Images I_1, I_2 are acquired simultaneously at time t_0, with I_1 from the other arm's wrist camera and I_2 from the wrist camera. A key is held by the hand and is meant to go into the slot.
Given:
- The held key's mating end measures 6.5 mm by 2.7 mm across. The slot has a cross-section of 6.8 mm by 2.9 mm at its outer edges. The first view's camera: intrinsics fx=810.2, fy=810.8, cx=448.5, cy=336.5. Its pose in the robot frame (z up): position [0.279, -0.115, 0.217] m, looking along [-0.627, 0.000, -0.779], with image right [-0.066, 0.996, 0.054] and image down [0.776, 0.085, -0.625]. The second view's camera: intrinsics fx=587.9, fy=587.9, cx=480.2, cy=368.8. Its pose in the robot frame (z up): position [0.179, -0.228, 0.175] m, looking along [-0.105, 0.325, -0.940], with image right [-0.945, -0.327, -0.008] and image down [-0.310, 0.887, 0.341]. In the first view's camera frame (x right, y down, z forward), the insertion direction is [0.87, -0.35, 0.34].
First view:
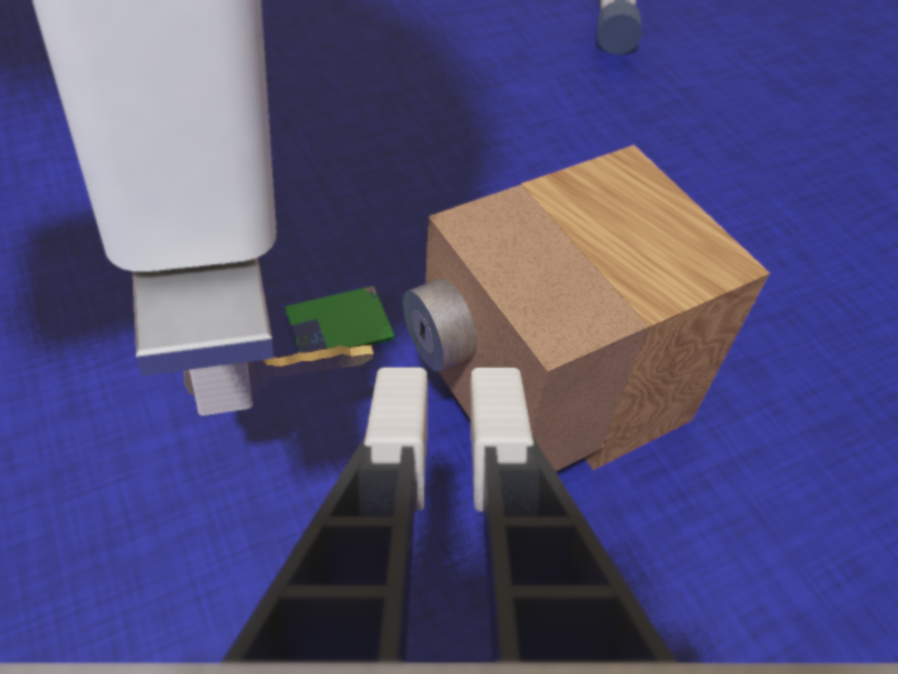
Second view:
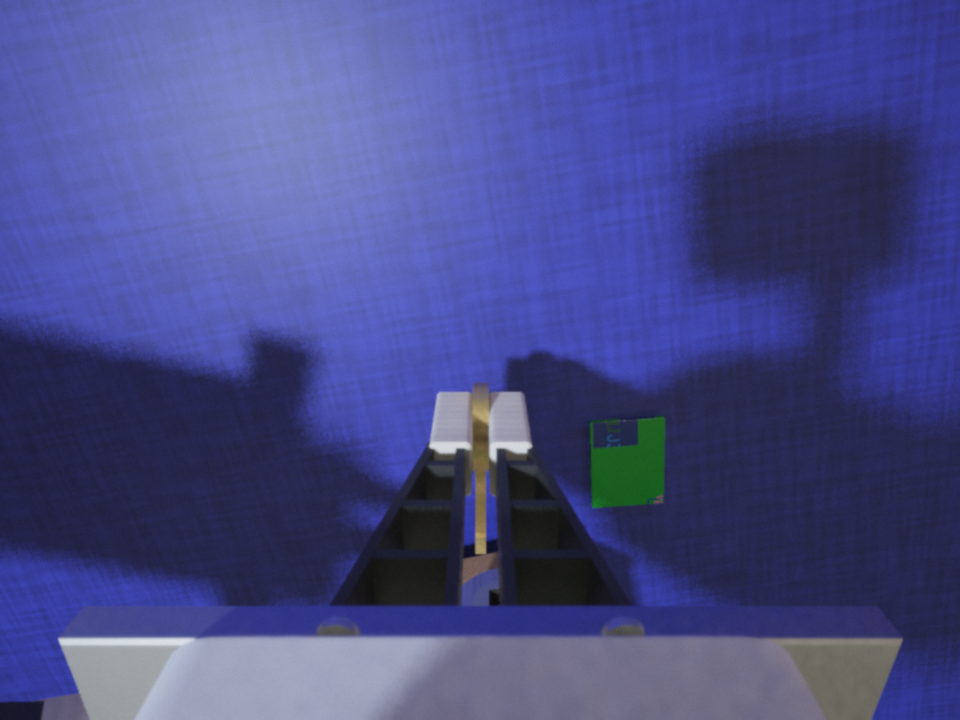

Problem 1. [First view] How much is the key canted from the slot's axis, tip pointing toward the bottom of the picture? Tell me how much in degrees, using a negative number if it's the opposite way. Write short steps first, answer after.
Tip at (371, 351)
30 mm back along its center line: (256, 368)
If it were straight, that would be at (264, 394)
The difference has a component of 27.7 px toward the top of the picture
At about 3.93 px/mm, that's 27.7 / 3.93 = 7.0 mm
Its rear end leans asin(7.0 / 30) = 13° that way, so its tip points toward the bottom of the picture
Answer: 13
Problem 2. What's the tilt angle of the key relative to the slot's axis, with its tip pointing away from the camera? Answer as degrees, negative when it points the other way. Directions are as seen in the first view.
-5
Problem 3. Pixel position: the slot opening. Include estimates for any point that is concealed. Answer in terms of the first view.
(422, 331)
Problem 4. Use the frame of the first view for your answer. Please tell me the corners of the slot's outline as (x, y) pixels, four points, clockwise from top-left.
(420, 319), (425, 327), (424, 342), (419, 335)
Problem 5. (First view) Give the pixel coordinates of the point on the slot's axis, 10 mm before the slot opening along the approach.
(389, 344)
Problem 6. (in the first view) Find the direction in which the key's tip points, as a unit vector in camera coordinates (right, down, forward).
[0.96, -0.13, 0.25]
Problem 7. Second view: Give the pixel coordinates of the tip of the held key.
(480, 551)
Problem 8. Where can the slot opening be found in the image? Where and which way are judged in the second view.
(494, 597)
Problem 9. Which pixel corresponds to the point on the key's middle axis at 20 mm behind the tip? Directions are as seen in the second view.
(480, 488)
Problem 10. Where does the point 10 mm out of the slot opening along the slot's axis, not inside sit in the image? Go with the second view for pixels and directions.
(485, 568)
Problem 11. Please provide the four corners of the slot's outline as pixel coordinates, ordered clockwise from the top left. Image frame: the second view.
(489, 589), (499, 587), (499, 605), (489, 607)
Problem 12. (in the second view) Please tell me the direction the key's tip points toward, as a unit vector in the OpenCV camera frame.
[0.00, 0.92, 0.40]
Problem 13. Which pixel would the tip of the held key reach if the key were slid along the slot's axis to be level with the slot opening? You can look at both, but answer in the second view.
(494, 597)
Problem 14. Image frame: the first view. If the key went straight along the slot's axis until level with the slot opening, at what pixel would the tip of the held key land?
(422, 331)
